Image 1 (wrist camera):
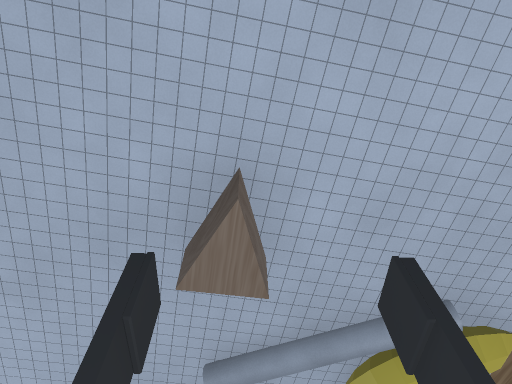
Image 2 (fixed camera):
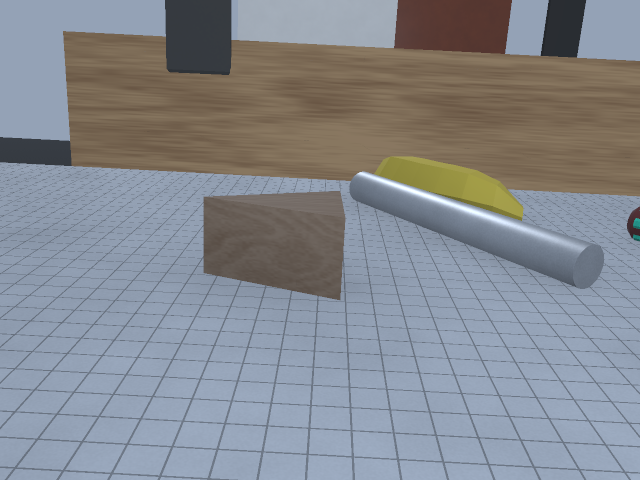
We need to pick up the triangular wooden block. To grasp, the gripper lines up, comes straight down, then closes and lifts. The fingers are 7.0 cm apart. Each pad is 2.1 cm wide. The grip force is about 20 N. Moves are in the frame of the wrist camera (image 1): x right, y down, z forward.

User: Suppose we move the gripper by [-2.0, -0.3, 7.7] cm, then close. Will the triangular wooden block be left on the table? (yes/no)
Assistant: no

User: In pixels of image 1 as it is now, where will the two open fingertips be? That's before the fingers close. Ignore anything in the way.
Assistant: [160, 235] and [292, 237]

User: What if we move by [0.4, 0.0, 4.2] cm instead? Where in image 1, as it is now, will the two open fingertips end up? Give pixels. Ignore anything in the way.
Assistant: [194, 254] and [357, 256]

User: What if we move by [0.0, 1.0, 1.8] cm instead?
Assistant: [172, 292] and [365, 295]

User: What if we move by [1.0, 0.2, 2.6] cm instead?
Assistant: [203, 266] and [384, 269]
